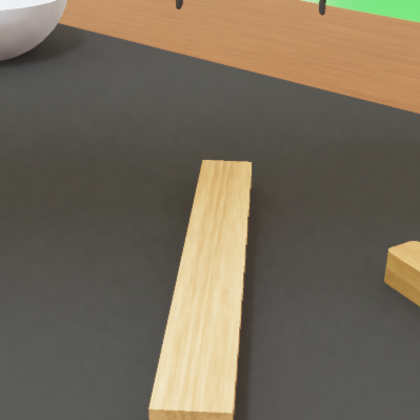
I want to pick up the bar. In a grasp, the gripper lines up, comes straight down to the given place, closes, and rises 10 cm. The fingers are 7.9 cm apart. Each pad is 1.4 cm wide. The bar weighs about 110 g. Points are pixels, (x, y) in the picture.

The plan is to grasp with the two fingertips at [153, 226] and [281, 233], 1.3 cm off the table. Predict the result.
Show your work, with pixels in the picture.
Way in: clear.
The fingers overlap it by 0.6 cm from their tips.
Width at the pads: 3.4 cm
Once gripped, the pads press on it head-on.
Weight: about 110 g
Center of mass: [213, 267], 3.9 cm horizontally from the middle of where it's gripped
The pads can hold that.
Answer: It's held firmly, and lifts cleanly.
